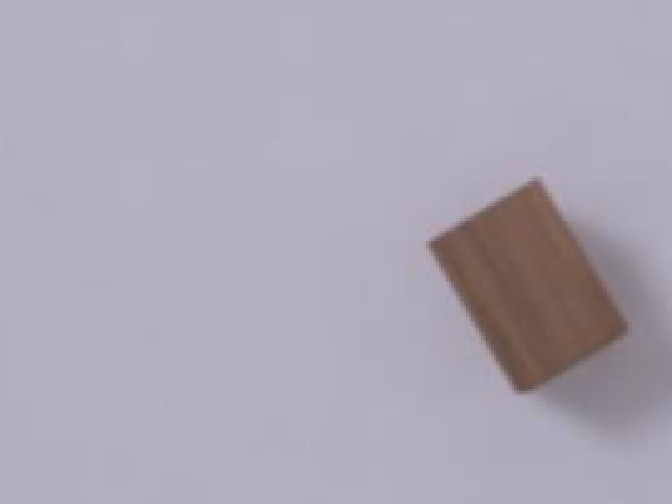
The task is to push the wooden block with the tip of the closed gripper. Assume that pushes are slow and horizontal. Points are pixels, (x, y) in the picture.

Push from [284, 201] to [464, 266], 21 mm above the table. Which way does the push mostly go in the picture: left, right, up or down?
right

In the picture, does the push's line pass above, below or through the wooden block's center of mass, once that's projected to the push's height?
Through it

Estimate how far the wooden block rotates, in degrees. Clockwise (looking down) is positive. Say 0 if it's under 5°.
0
